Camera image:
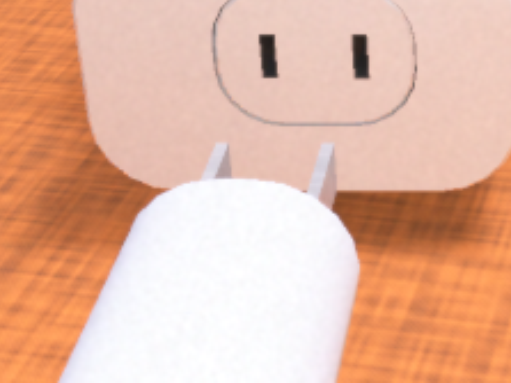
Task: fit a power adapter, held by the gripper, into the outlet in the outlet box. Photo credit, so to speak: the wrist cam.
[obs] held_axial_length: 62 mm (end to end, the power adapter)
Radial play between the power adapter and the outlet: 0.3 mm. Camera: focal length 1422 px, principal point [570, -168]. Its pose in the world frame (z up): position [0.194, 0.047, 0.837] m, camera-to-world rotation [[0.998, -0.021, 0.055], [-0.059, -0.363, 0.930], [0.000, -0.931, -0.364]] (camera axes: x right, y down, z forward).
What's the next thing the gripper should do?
It's lined up and straight, so push it straight in.

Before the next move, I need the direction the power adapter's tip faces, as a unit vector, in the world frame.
[0.07, 1.00, 0.00]

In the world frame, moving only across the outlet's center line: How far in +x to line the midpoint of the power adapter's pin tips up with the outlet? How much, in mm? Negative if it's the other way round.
0.1

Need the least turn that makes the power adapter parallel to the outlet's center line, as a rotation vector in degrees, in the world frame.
[0, 0, 0]

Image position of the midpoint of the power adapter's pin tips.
[277, 163]

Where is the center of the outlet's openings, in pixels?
[314, 56]

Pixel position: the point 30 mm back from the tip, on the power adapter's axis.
[218, 335]

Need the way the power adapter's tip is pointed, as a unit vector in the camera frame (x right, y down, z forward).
[0.01, -0.36, 0.93]

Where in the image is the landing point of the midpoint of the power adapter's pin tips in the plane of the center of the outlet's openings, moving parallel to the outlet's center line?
[313, 56]
